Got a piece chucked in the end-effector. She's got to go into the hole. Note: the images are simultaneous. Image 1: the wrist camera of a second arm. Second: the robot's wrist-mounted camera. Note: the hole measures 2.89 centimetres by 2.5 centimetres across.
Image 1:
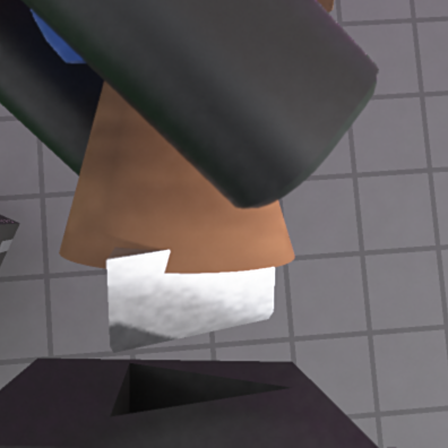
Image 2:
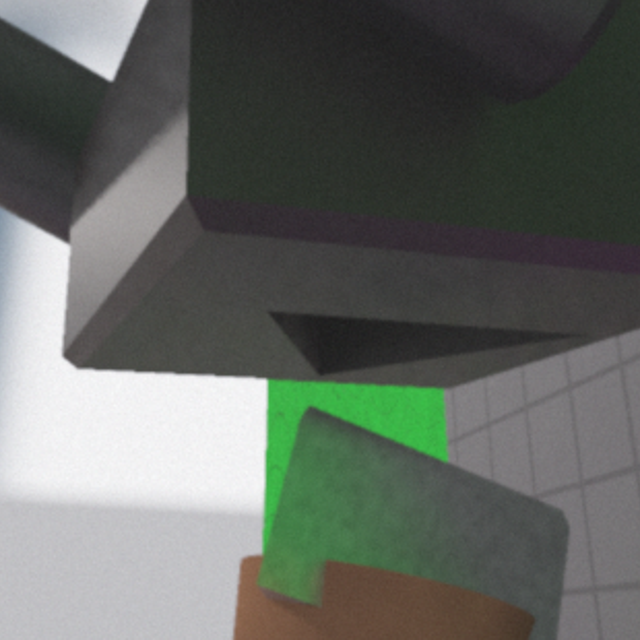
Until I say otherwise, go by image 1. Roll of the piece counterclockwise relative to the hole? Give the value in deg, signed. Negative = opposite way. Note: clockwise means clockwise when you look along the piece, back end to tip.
-5
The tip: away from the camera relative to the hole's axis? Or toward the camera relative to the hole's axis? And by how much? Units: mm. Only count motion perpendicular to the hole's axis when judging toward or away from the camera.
0 mm
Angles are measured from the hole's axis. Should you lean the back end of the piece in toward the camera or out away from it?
away
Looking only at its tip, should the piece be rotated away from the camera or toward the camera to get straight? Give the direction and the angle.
Toward the camera, 17°
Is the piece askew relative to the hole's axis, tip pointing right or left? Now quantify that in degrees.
0°
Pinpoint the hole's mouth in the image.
[178, 385]
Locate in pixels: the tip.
[174, 315]
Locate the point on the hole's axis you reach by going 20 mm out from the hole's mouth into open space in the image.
[177, 248]
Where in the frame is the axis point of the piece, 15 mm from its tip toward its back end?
[173, 217]
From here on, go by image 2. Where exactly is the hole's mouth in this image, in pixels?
[390, 344]
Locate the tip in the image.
[395, 465]
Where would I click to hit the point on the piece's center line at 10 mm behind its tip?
[368, 593]
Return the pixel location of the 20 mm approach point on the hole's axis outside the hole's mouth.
[404, 595]
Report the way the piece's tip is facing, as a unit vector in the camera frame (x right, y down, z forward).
[0.27, -0.83, 0.48]
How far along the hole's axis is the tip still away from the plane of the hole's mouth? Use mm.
10 mm
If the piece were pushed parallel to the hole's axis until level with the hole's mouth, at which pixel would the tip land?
[388, 342]
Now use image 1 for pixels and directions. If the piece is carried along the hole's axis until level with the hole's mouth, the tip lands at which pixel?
[174, 386]
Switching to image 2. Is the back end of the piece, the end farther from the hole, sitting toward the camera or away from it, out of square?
Toward the camera
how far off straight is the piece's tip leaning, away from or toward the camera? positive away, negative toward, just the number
+8°
